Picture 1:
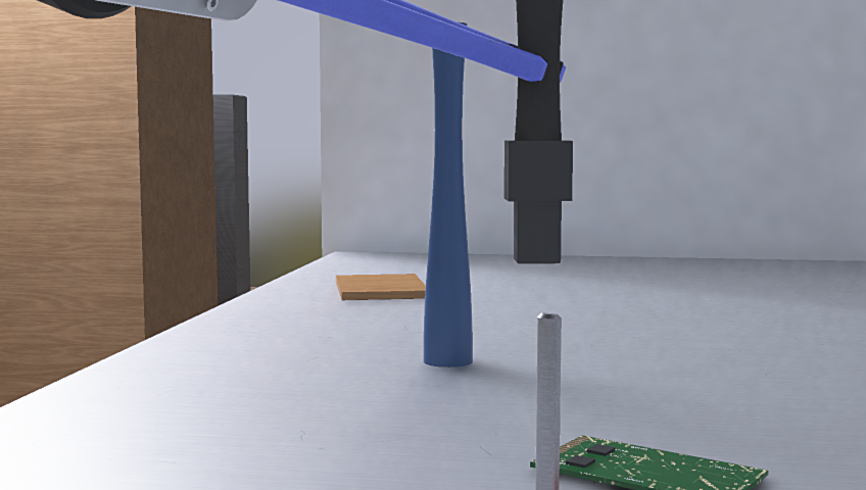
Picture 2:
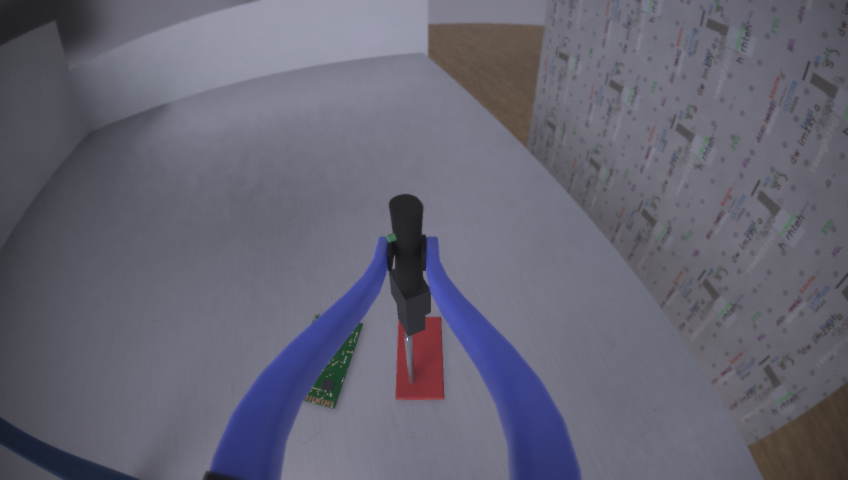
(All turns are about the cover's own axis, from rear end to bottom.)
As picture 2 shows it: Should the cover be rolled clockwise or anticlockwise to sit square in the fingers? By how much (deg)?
clockwise, 26°

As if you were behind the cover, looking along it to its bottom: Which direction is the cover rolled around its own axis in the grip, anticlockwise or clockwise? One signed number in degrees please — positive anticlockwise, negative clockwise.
26
